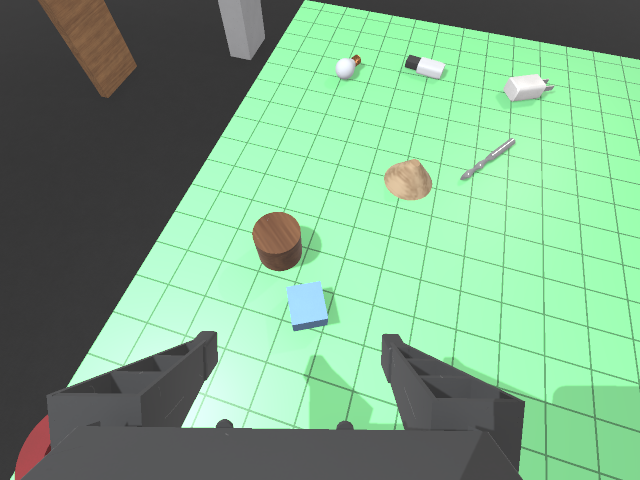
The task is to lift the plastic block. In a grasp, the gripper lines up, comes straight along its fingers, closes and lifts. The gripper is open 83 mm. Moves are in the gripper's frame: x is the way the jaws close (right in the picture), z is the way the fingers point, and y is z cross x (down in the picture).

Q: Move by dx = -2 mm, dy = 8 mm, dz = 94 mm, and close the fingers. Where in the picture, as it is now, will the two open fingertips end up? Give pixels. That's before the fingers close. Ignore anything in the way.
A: [251, 304] and [356, 306]

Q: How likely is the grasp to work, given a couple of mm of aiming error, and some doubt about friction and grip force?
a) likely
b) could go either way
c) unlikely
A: b
